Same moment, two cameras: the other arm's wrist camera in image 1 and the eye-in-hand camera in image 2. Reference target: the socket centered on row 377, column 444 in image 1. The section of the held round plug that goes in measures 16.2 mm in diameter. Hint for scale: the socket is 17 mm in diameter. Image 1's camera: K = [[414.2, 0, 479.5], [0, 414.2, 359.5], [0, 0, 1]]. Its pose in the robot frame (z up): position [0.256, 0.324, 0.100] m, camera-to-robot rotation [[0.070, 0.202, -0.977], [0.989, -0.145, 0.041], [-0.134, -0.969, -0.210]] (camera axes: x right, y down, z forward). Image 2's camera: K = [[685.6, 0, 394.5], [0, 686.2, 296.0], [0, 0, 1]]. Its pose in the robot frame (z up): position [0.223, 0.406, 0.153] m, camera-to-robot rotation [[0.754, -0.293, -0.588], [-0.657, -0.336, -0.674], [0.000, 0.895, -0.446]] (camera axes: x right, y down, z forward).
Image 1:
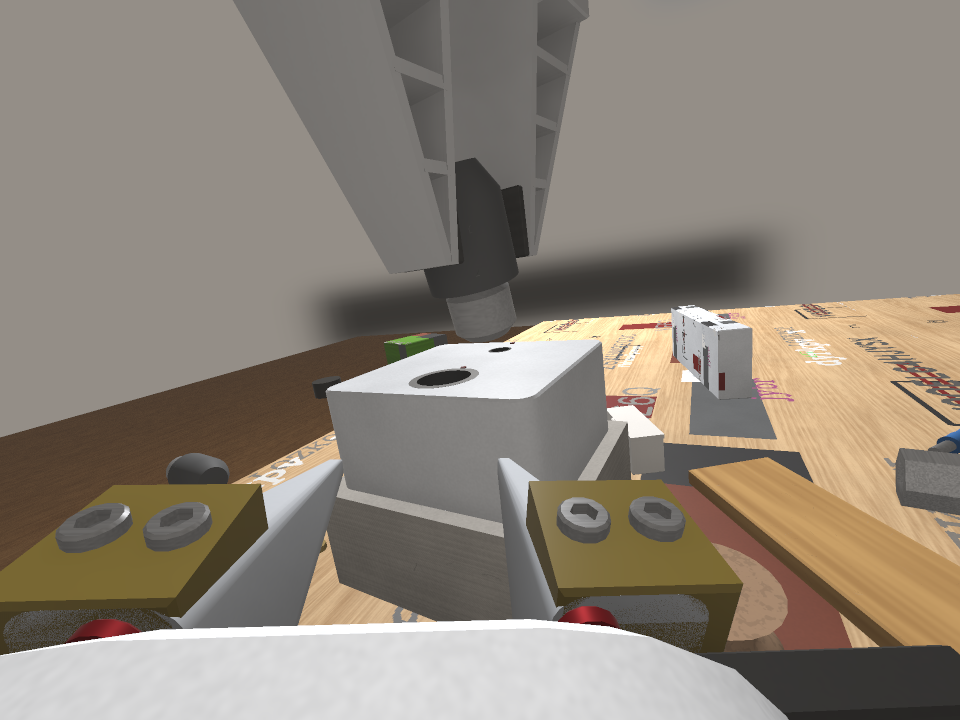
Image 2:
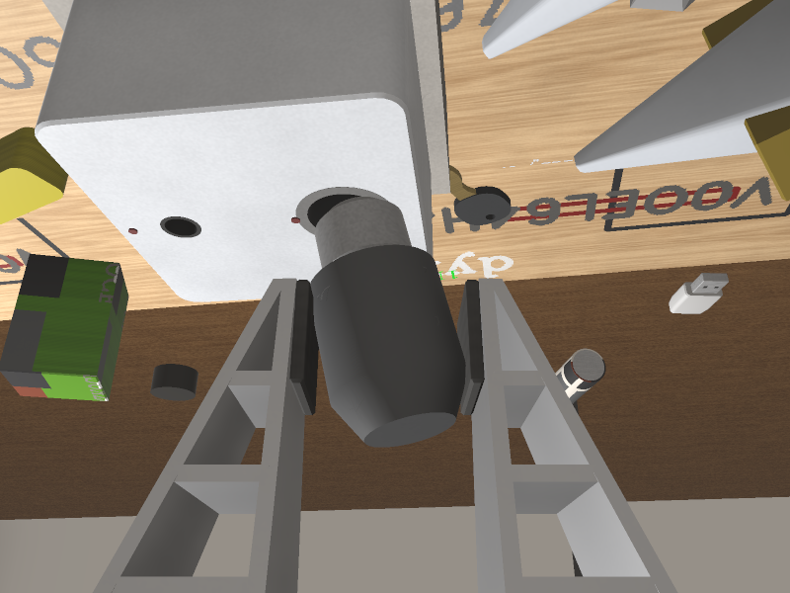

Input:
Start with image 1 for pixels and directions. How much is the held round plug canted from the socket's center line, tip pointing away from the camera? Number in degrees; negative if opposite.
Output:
11
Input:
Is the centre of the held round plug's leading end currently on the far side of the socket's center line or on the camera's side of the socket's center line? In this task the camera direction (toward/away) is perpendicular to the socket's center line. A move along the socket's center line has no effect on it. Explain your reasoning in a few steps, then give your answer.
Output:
Image 1: tip at (488, 333), socket at (444, 377)
Image 2: tip at (356, 215), socket at (346, 216)
Let g be the gap along the axis, d the offset away from image 1's camera, and s the offset to the right in image 1
s ≈ 14.2 mm
In image 1 it looks 9.6 mm out along the axis: 0.97 g + 0.24 d - 0.01 s = 9.6
In image 2 it looks 1.9 mm across the axis (right is positive): -0.7 d - 0.72 s = 1.9
Solving: g = 14.3 mm, d = -17.3 mm
Answer: Camera's side
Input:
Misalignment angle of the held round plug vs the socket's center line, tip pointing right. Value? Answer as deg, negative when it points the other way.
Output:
8
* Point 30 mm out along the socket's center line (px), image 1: (428, 279)
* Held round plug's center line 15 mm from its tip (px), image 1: (473, 278)
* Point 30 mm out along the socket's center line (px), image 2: (341, 342)
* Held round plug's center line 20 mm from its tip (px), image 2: (380, 312)
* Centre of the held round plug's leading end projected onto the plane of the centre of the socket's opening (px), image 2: (358, 152)
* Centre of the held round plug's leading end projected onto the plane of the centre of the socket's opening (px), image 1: (495, 385)
